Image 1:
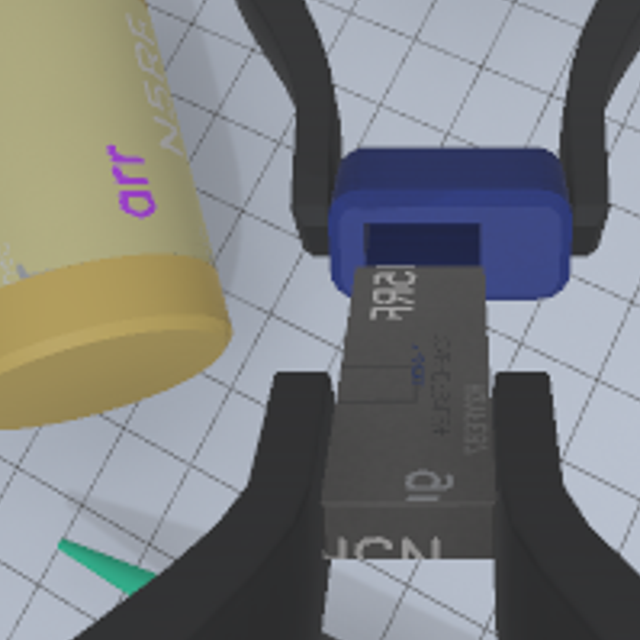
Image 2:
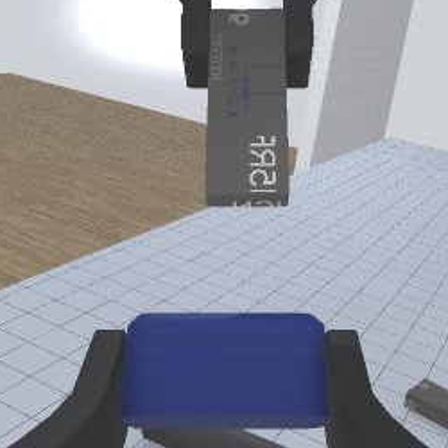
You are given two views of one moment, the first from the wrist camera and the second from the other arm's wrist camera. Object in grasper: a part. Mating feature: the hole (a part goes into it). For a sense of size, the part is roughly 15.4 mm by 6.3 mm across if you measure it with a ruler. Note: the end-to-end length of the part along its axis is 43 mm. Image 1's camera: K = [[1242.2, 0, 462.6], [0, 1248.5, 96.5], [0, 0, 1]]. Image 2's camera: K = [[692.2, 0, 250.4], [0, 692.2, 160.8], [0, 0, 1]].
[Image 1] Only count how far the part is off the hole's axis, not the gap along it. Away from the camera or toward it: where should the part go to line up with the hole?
Away from it
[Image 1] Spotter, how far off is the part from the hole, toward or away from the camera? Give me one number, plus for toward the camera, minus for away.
+5.3 mm
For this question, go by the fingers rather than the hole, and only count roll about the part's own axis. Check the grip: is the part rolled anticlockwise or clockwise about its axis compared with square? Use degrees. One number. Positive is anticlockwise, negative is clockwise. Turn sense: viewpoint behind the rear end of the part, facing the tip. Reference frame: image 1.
0
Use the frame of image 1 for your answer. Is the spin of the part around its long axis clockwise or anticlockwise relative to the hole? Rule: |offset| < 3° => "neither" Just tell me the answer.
neither
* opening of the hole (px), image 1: (422, 246)
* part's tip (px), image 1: (420, 289)
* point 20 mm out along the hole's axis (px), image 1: (418, 322)
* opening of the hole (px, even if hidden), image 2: (248, 322)
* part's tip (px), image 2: (247, 200)
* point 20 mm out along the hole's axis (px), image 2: (248, 217)
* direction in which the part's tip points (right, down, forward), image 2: [0.00, 0.88, -0.47]
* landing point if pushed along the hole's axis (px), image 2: (247, 313)
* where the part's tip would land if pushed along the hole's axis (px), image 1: (424, 211)
